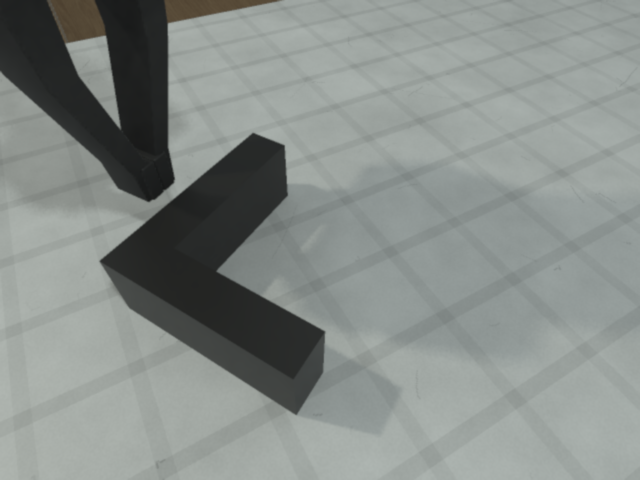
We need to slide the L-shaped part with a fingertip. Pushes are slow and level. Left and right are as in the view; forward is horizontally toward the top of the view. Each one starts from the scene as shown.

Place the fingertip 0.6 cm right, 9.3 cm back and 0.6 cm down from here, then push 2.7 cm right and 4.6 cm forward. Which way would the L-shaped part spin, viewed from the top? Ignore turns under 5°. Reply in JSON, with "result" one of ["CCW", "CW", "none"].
{"result": "none"}

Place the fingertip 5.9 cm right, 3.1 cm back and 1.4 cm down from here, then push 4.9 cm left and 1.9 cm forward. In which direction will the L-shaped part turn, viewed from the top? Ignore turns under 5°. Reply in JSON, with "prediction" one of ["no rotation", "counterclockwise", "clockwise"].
{"prediction": "counterclockwise"}

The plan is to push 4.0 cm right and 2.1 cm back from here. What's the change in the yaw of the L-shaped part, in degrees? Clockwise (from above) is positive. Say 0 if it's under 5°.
13

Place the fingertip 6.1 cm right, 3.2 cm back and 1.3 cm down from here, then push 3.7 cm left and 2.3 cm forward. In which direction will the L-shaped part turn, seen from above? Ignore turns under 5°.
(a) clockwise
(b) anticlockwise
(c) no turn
b

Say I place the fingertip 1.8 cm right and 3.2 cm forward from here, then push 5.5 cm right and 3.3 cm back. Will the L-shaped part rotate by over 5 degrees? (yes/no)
yes

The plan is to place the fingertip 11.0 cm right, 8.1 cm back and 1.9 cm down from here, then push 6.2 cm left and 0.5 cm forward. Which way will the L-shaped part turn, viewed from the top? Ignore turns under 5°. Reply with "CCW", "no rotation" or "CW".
CW

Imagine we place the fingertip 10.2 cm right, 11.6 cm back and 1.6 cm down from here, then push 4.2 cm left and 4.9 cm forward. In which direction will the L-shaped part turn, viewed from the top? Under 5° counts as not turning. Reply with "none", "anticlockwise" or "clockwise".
none

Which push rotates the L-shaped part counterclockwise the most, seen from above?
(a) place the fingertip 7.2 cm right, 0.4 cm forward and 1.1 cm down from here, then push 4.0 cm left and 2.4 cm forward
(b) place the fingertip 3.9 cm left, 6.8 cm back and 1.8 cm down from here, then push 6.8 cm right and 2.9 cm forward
(a)
